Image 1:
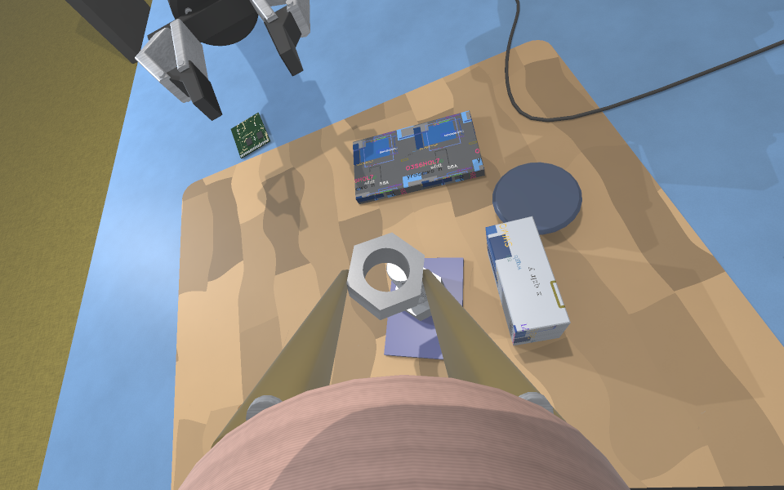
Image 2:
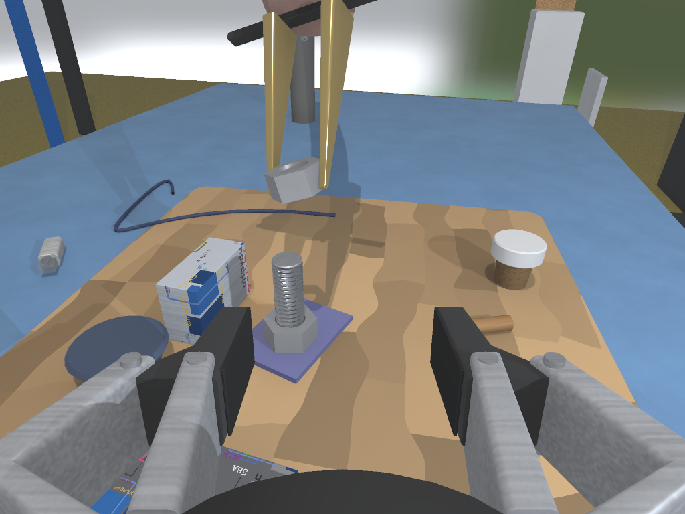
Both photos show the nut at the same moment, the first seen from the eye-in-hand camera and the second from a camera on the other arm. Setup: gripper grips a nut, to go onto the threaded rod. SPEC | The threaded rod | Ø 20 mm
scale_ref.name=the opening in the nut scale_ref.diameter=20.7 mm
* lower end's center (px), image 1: (385, 282)
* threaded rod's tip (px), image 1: (401, 266)
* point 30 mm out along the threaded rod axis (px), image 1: (387, 246)
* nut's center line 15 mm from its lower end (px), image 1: (386, 270)
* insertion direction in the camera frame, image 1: [0.28, 0.41, 0.87]
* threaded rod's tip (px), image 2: (287, 258)
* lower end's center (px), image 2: (300, 192)
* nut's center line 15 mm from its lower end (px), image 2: (293, 169)
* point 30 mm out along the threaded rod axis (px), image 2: (284, 215)
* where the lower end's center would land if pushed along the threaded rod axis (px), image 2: (302, 243)
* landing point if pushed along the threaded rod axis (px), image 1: (403, 302)
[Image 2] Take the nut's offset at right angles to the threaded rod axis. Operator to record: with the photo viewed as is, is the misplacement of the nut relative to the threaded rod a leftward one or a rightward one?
Rightward
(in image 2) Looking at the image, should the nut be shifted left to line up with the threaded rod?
Yes
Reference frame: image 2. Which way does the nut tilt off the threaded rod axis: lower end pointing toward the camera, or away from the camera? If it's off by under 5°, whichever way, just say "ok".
toward
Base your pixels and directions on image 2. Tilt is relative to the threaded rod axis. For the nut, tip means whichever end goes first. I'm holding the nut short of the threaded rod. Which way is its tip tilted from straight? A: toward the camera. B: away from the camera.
A
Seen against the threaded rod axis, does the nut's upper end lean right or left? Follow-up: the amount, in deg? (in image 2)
left, 15.1°
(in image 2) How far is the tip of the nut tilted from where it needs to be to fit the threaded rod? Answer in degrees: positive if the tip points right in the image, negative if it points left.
+15.1°
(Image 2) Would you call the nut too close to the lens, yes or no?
No
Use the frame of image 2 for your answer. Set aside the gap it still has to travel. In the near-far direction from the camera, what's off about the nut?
It's too far from the camera.
